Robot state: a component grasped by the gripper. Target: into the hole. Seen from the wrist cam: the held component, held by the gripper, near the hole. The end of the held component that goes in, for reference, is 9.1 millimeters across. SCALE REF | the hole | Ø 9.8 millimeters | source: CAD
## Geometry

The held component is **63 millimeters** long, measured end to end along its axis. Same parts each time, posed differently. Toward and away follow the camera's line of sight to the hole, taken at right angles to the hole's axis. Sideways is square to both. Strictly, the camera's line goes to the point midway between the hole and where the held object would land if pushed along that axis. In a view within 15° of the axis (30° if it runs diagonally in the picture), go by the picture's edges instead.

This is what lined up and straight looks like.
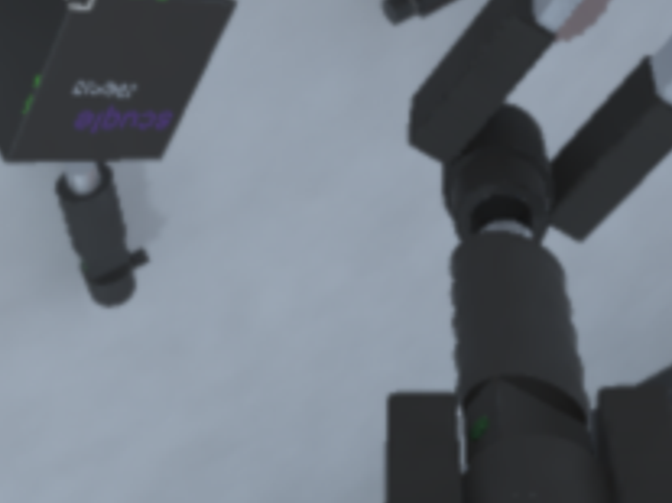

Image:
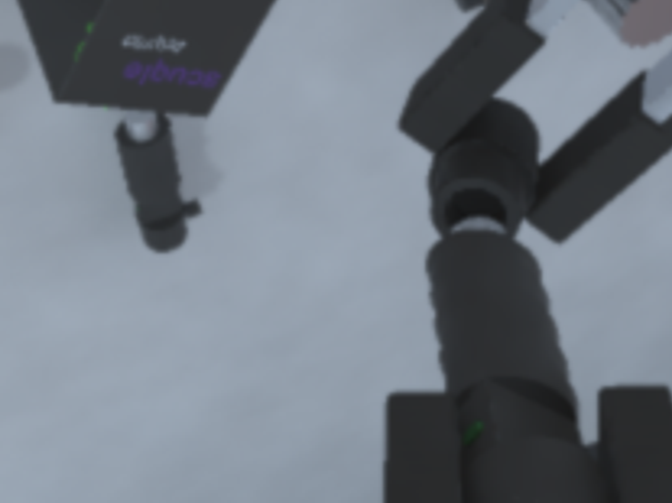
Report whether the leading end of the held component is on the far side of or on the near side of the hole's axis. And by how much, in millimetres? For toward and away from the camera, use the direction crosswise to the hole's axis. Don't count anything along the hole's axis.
near side, 2.8 mm

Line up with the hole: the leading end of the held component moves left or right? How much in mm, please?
left, 1.0 mm
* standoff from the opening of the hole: 11.1 mm

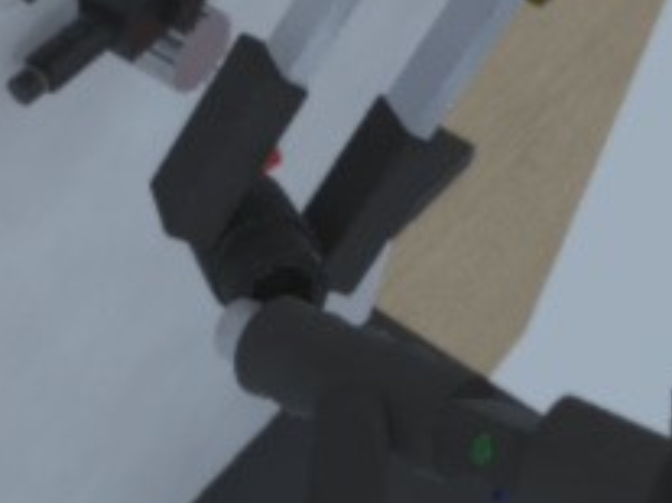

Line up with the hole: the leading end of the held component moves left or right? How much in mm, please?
right, 8.1 mm
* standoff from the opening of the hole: 3.8 mm

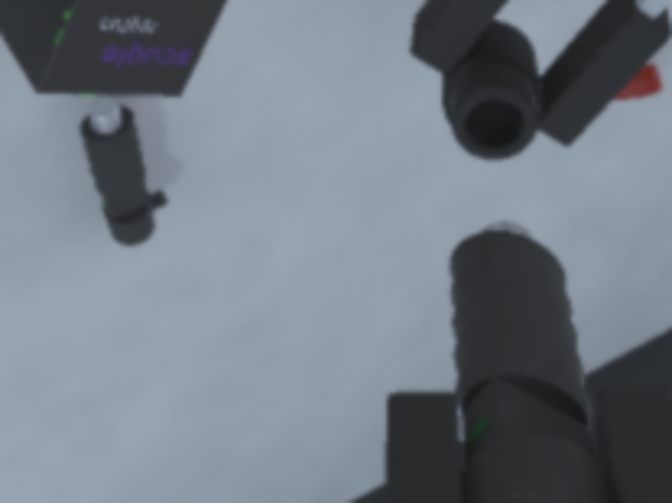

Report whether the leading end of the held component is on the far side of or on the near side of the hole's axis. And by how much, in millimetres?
far side, 3.9 mm

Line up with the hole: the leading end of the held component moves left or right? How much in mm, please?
right, 0.5 mm
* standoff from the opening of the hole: 30.0 mm
